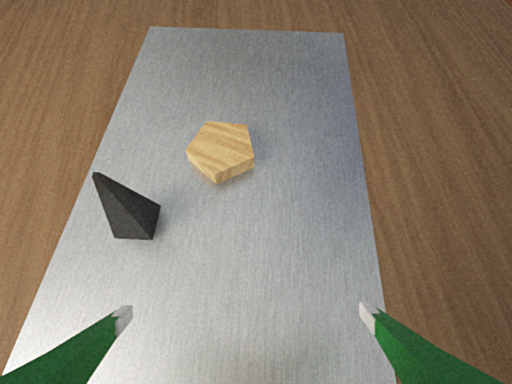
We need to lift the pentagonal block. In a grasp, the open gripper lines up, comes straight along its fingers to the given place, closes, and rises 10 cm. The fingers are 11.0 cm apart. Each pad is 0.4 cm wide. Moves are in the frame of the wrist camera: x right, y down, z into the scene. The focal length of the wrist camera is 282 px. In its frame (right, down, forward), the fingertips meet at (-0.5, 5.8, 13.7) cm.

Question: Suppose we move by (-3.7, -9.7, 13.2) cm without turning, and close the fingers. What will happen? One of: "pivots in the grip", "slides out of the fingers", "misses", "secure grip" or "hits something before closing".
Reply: secure grip
